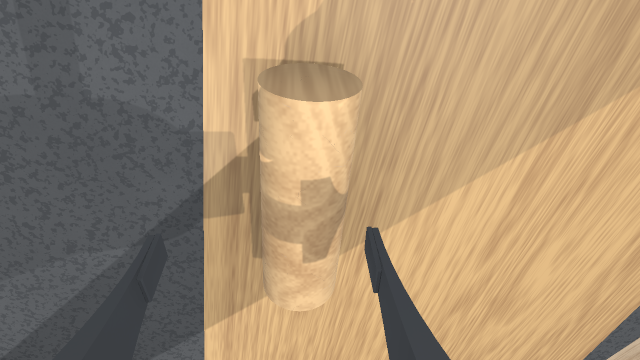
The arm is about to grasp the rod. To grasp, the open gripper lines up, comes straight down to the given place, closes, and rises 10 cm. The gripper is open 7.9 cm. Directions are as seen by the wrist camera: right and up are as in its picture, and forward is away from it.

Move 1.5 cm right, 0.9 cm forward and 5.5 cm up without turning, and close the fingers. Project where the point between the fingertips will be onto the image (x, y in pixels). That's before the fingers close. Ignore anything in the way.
(304, 105)

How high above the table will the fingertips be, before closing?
1.2 cm

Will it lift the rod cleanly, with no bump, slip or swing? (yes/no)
yes
